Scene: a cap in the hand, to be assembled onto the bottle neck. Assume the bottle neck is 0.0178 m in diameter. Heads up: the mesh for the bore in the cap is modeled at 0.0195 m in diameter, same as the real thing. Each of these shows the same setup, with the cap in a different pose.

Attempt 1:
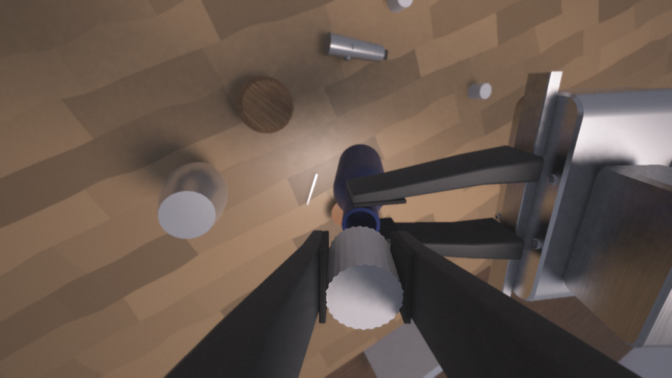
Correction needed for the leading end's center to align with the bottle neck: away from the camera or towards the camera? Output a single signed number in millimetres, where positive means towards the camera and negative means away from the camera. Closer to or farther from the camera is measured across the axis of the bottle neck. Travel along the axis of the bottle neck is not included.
0
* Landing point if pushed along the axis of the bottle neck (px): (359, 225)
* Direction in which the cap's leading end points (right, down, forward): [0.01, -0.30, 0.96]

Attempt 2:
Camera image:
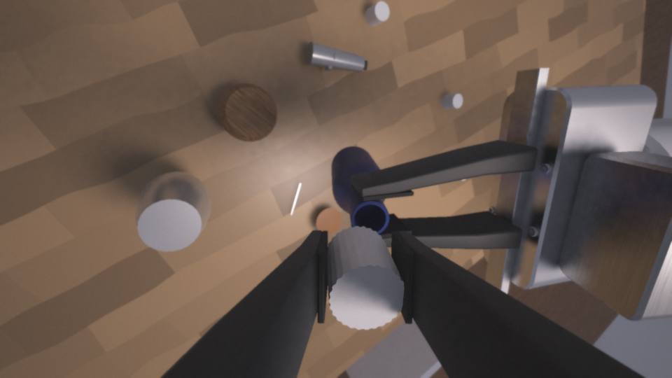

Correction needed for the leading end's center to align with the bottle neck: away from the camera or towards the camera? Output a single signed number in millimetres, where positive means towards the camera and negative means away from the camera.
2
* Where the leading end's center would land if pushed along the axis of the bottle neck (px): (351, 228)
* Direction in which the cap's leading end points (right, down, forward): [-0.08, -0.30, 0.95]

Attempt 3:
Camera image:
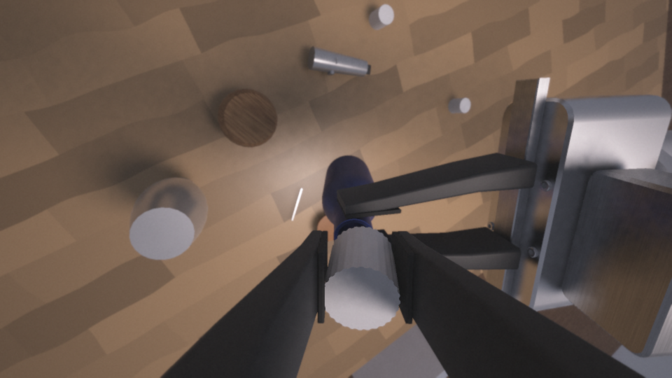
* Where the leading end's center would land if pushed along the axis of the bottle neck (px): (359, 237)
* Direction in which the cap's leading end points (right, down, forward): [0.10, -0.32, 0.94]

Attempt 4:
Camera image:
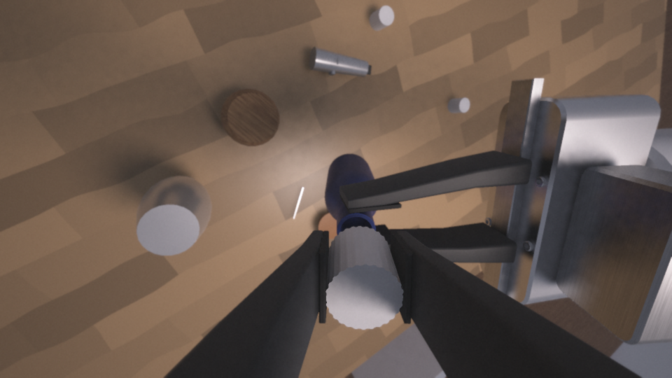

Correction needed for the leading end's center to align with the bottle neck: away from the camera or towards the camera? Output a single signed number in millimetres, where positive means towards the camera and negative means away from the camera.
0
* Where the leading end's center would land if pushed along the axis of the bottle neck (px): (356, 231)
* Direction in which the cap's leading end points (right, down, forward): [0.01, -0.30, 0.96]

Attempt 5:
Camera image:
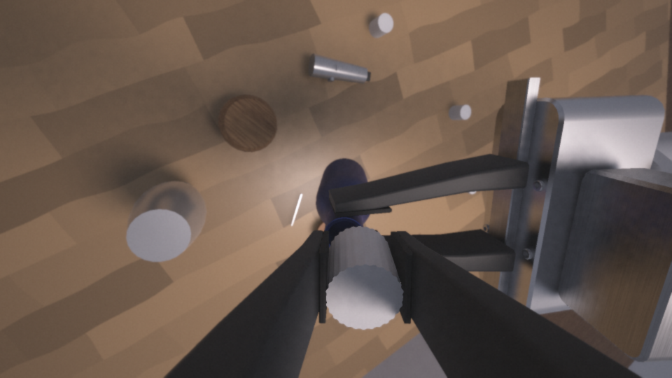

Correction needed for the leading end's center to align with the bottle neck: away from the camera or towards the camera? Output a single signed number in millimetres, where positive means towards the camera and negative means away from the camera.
1
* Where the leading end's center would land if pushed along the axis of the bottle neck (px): (357, 239)
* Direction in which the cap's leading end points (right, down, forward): [0.01, -0.30, 0.96]

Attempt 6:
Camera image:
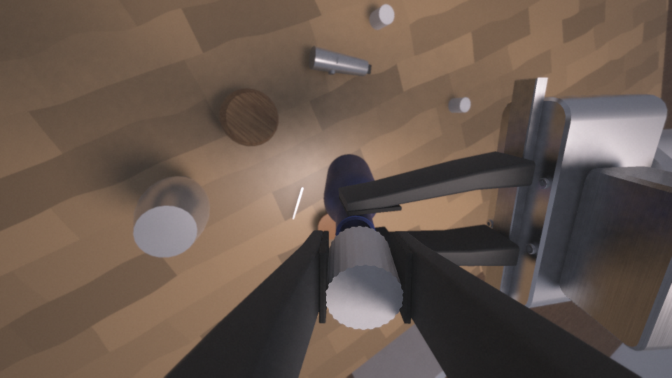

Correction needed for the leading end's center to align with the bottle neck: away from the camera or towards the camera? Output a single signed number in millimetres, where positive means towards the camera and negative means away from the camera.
0
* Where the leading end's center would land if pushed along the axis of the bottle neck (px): (356, 234)
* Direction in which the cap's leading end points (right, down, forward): [0.01, -0.30, 0.95]

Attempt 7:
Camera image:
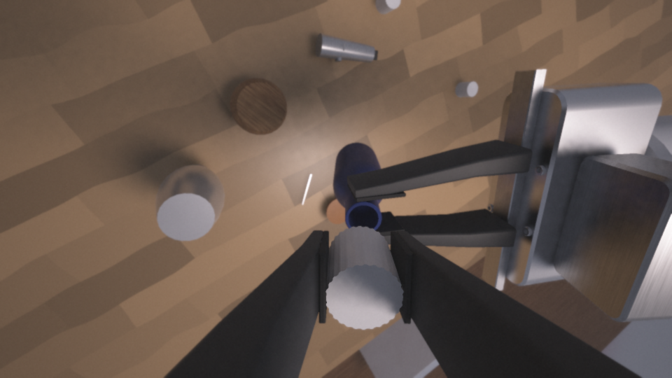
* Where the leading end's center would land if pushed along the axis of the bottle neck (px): (356, 219)
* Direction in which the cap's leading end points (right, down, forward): [0.01, -0.30, 0.96]

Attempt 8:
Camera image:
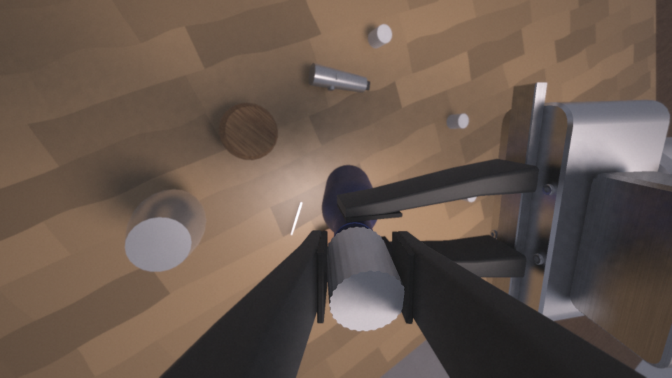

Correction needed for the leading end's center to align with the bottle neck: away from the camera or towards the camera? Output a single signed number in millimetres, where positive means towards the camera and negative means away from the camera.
0
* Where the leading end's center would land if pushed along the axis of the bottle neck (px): (354, 242)
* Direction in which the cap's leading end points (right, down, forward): [-0.09, -0.36, 0.93]
